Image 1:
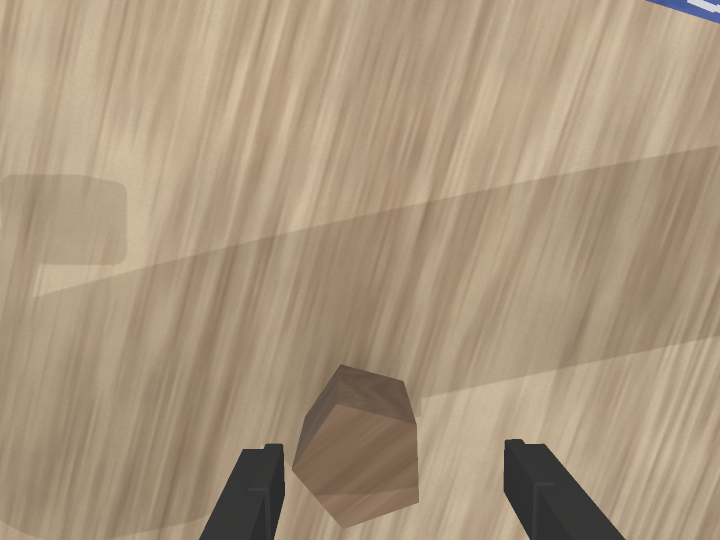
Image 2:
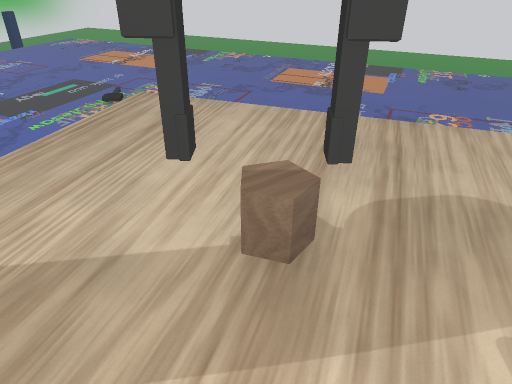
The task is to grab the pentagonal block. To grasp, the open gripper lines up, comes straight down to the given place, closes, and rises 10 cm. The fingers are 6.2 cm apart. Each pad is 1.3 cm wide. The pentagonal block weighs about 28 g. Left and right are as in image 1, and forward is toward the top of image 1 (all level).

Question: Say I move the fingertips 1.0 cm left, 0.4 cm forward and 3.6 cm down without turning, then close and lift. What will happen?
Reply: It's held firmly, and lifts cleanly.

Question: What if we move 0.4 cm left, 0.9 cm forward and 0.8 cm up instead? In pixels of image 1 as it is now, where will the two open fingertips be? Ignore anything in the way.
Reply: (264, 452) and (499, 448)

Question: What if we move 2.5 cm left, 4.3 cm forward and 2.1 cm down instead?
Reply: (214, 306) and (408, 303)
